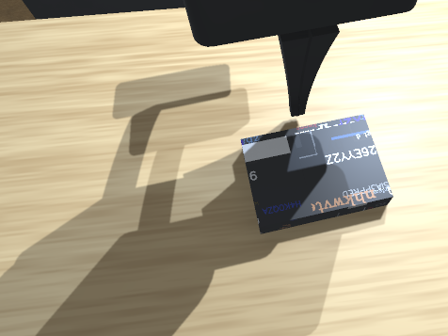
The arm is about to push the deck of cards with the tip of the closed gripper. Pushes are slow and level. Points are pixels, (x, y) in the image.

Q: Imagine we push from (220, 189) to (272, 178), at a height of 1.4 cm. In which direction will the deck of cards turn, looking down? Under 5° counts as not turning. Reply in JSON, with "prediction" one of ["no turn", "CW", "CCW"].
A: {"prediction": "no turn"}
